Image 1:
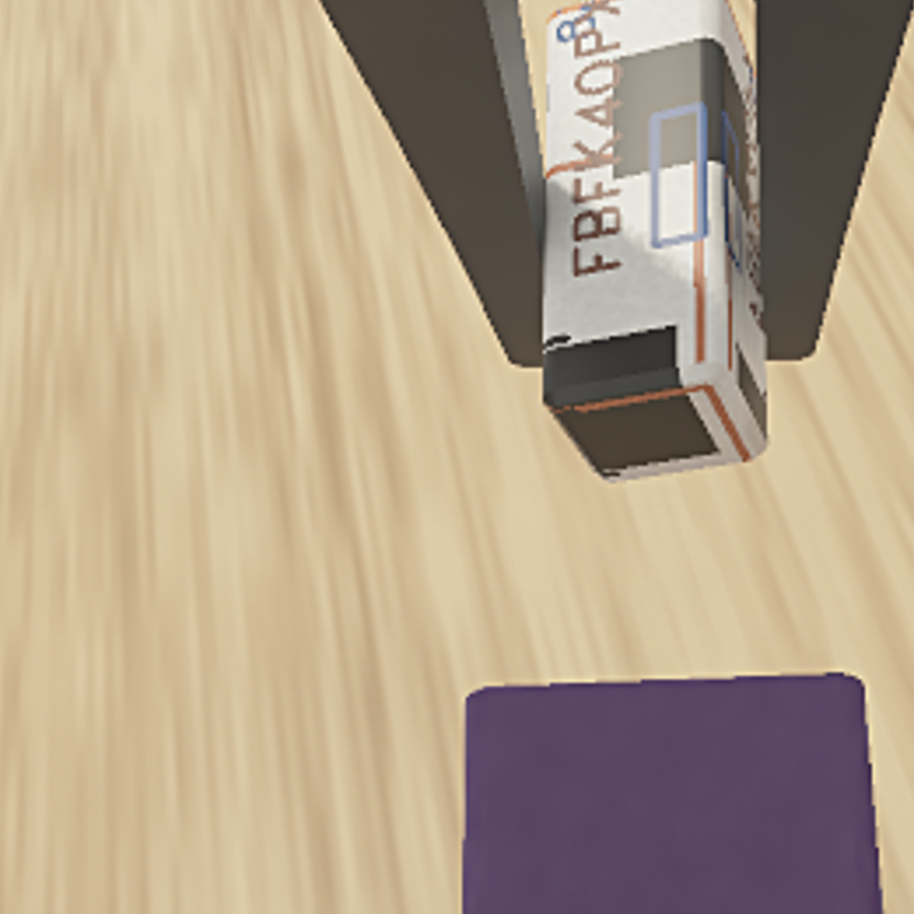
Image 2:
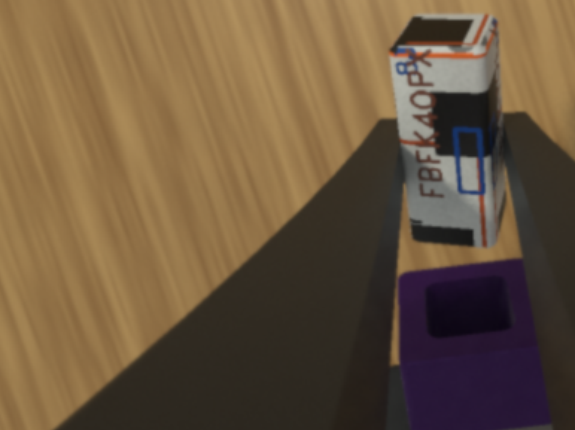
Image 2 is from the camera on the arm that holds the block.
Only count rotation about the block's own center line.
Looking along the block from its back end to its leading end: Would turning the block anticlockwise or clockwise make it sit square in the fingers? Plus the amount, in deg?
13 degrees anticlockwise
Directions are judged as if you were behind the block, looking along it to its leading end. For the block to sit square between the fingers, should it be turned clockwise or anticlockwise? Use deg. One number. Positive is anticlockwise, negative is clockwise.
+13
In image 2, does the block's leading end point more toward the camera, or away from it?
Away
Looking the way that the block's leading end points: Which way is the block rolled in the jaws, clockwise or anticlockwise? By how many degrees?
13 degrees clockwise
